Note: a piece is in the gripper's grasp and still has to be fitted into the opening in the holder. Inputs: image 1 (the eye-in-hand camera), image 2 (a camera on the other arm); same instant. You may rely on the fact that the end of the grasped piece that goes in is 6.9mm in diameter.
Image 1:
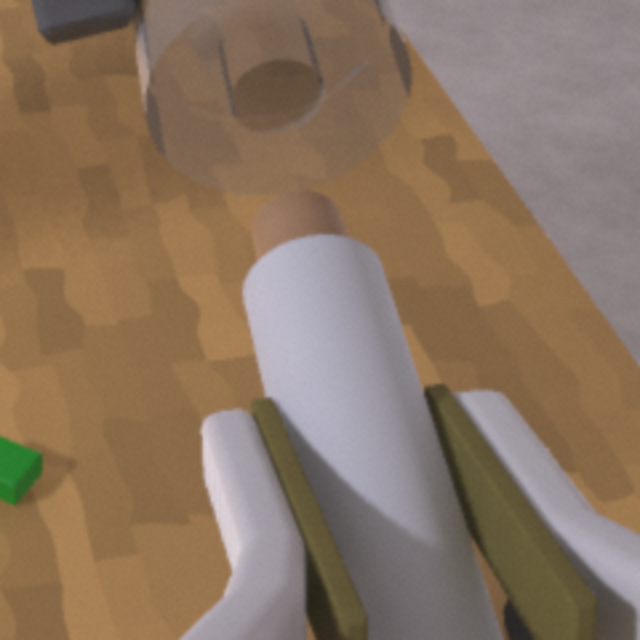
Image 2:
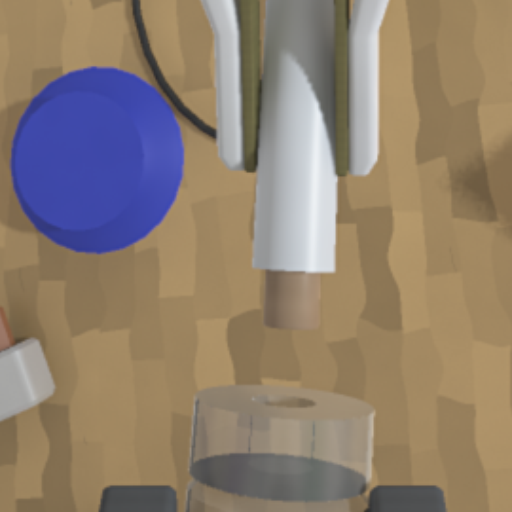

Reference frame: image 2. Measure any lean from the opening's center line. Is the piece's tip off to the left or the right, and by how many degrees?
The right, 2°
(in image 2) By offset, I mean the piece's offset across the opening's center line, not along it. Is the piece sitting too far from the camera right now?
Yes
